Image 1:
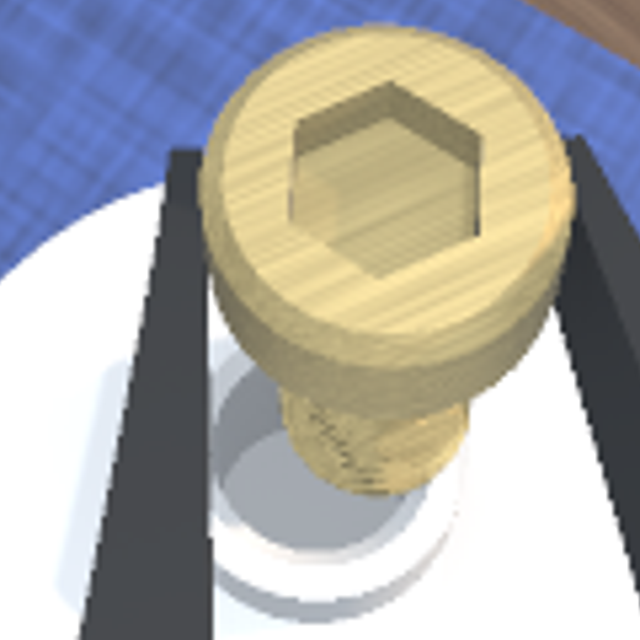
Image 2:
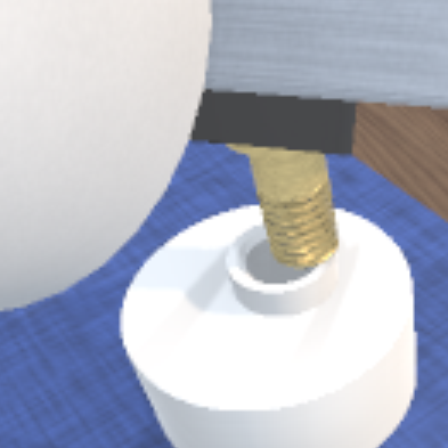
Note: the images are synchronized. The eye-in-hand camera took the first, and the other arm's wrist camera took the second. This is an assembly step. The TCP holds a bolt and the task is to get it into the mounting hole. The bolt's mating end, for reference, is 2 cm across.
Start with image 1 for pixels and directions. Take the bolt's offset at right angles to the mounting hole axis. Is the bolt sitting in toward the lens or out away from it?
out
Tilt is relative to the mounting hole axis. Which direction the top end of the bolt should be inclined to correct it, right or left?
It should be inclined to the right.
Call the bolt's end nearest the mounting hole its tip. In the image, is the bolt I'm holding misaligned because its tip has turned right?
Yes
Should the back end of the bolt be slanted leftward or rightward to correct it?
It should be slanted rightward.
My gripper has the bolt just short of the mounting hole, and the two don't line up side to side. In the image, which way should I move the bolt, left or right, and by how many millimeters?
Left, 5.8 mm
